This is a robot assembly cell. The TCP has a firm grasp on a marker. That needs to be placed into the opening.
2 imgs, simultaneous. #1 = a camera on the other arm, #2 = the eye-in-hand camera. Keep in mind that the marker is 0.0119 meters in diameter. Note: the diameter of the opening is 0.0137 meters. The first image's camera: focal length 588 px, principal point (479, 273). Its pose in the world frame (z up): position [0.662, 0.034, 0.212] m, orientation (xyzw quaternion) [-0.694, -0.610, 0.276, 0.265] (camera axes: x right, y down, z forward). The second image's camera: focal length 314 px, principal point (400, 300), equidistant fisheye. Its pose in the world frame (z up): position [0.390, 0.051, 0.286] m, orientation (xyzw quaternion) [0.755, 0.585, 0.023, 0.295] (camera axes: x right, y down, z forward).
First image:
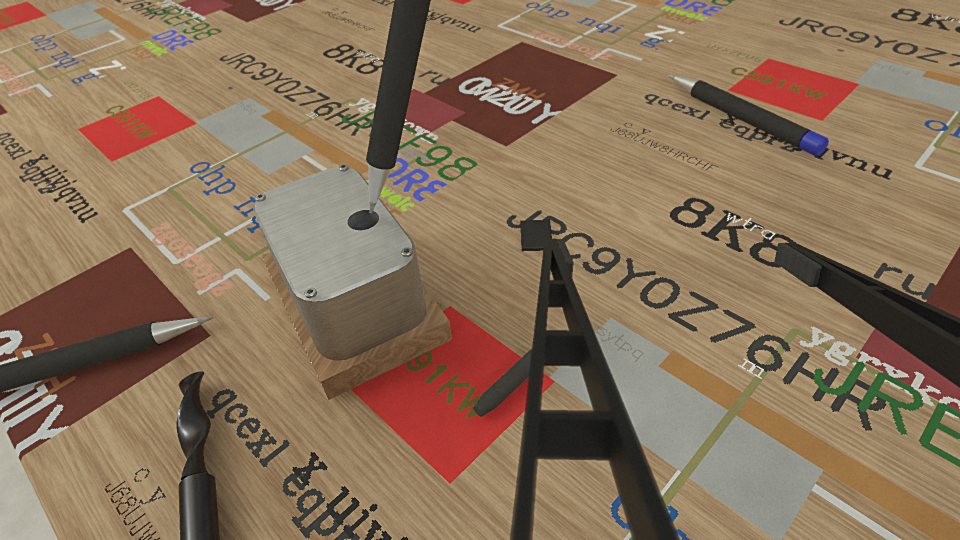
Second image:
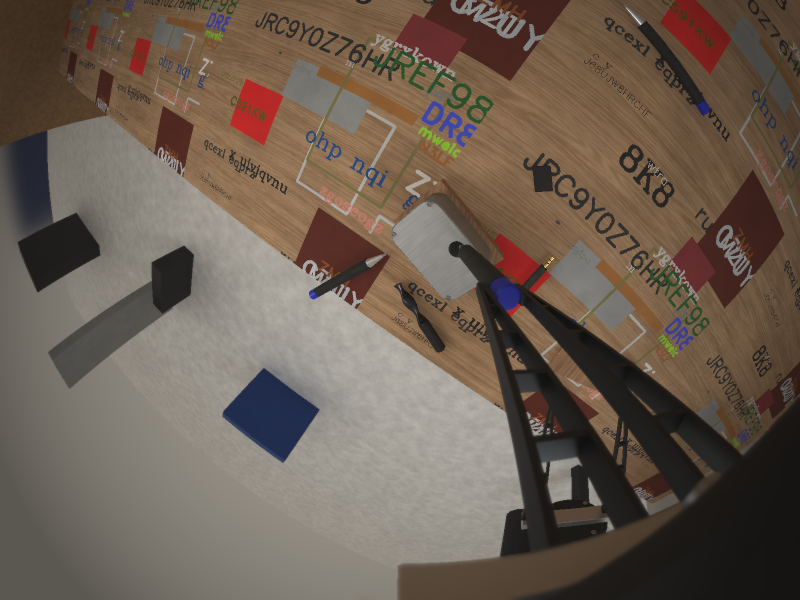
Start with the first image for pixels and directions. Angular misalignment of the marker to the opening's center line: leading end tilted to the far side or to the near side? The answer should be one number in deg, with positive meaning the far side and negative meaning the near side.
0
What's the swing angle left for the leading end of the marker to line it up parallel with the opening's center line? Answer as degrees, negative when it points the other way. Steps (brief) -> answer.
Leading end at (370, 212)
50 mm back along its center line: (391, 106)
If it were straight, that would be at (344, 107)
The difference has a component of 46.1 px right
At about 2.68 px/mm, that's 46.1 / 2.68 = 17.2 mm
Its tail end leans asin(17.2 / 50) = 20° that way, so its leading end points left
=> -20
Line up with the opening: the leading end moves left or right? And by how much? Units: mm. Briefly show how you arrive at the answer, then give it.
Leading end at (370, 212), opening at (363, 219)
Gap along the axis ≈ 1.6 mm
Pushed straight in, it lands at (371, 215)
Its miss has a component of 9.0 px right
Scale that way ≈ 2.35 px/mm
Offset = 9.0 / 2.35 = 3.8 mm
=> Left, 3.8 mm
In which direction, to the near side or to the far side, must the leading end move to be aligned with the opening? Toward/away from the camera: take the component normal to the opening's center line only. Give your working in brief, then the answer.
The first image: leading end at (370, 212), opening at (363, 219)
The second image: leading end at (460, 246), opening at (456, 249)
Let g be the gap along the axis, d the offset away from the first image's camera, and s the offset to the right in the first image
s ≈ 3.8 mm
In the first image it looks 2.3 mm out along the axis: 0.79 g + 0.62 d - 0.01 s = 2.3
In the second image it looks -3.2 mm out along the axis: 0.36 g - 0.62 d - 0.7 s = -3.2
Solving: g = 1.6 mm, d = 1.8 mm
=> Near side
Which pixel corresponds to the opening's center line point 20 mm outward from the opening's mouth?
(353, 182)
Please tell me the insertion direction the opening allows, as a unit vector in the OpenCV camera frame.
[0.06, 0.70, 0.71]
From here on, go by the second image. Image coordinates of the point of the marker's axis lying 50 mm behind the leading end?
(473, 260)
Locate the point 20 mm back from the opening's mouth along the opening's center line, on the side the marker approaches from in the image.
(452, 258)
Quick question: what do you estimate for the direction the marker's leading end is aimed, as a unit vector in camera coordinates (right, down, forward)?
[0.01, -0.34, 0.94]
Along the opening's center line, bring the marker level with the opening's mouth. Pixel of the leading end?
(460, 245)
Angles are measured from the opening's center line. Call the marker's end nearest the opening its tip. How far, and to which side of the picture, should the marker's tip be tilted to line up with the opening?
13° to the right
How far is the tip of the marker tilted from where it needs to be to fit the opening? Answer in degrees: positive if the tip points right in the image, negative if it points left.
-13°
